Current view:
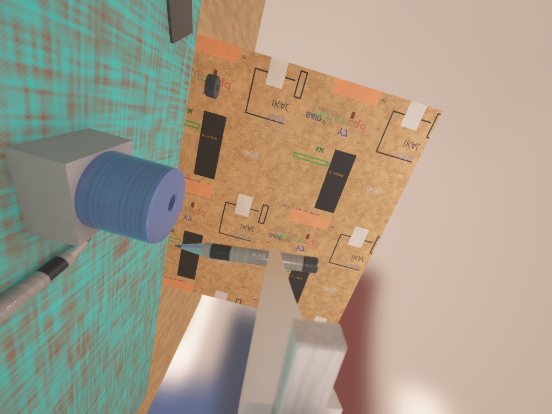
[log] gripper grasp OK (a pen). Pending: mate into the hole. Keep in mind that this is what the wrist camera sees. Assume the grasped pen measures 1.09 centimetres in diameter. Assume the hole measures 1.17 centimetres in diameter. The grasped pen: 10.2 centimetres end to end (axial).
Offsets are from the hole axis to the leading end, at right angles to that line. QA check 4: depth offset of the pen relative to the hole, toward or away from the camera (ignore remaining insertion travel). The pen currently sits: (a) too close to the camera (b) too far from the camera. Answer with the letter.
b
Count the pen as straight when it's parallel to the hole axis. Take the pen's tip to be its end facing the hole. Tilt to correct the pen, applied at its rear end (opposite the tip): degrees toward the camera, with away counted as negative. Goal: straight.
-9°
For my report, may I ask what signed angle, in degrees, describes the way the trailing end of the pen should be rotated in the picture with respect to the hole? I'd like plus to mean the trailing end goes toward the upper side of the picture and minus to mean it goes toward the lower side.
-7°
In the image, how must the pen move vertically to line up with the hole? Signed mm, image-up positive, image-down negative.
+28 mm
